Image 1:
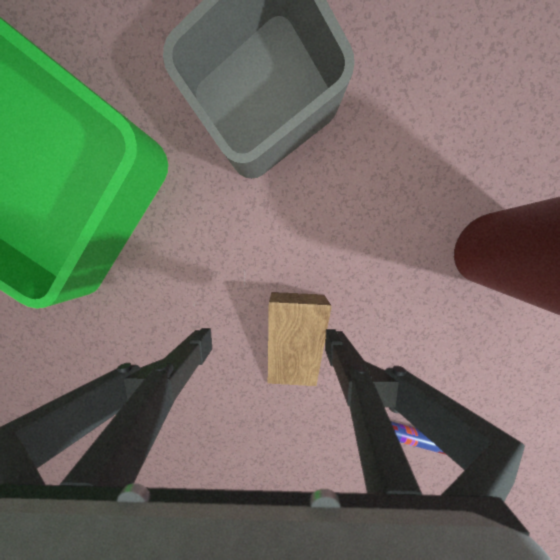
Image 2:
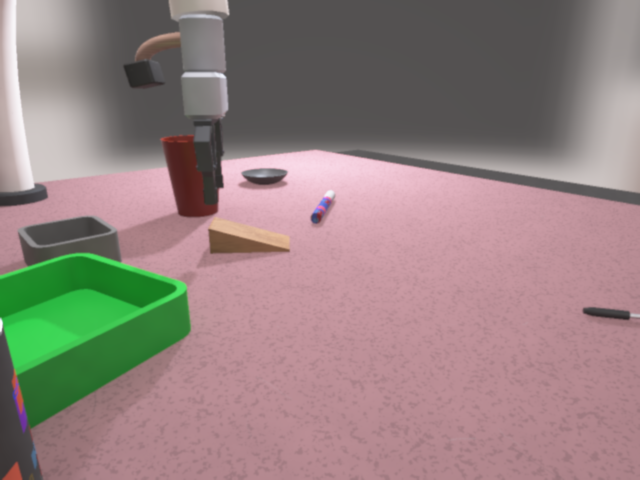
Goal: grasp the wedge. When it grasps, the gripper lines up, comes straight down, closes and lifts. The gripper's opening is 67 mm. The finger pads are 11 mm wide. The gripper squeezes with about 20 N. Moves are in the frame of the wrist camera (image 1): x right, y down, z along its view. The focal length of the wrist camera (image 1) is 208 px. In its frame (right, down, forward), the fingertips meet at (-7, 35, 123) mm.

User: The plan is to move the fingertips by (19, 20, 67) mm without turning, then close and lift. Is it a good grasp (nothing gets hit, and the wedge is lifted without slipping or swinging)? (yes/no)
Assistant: yes

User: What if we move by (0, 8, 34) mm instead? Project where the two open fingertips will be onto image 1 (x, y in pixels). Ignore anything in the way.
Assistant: (226, 336) and (315, 336)

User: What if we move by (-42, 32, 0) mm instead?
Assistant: (141, 392) and (253, 394)

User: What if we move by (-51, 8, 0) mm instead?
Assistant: (126, 352) and (238, 353)

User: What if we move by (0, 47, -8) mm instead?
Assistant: (207, 428) and (328, 430)
